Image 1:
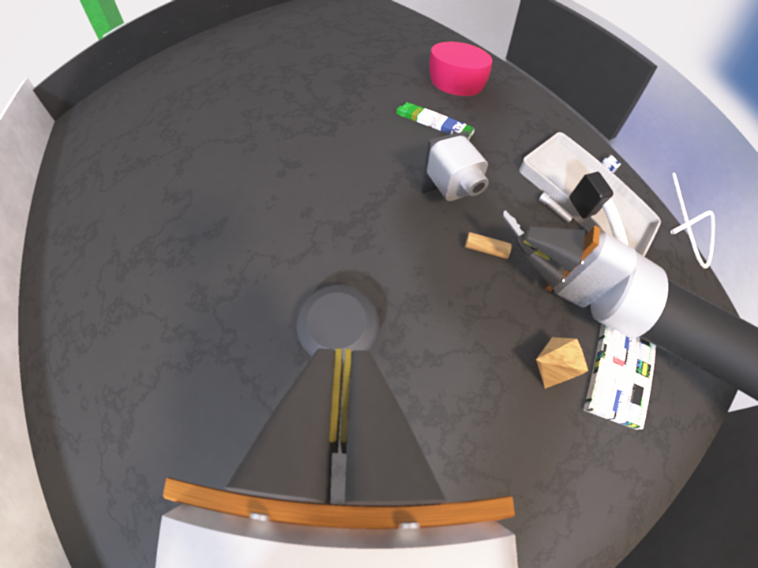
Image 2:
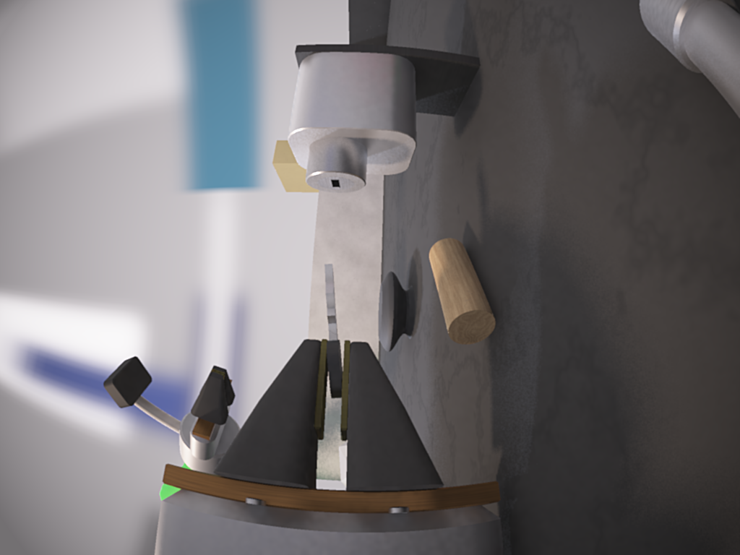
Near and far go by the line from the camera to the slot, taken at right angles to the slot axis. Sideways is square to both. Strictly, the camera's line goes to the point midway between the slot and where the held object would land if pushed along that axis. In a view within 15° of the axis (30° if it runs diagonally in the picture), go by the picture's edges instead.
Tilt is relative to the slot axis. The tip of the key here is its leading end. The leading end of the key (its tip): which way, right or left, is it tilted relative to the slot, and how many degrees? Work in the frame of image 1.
Left, 1.6°
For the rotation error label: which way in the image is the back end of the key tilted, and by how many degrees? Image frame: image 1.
Right, 1.6°
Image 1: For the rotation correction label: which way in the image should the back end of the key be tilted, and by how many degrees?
Left, 1.6°
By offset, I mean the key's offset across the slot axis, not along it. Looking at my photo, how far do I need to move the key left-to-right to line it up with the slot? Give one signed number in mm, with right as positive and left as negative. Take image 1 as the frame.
-5.5 mm
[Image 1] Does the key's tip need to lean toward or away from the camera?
It needs to lean away from the camera.
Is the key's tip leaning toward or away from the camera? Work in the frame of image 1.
It's leaning toward the camera.
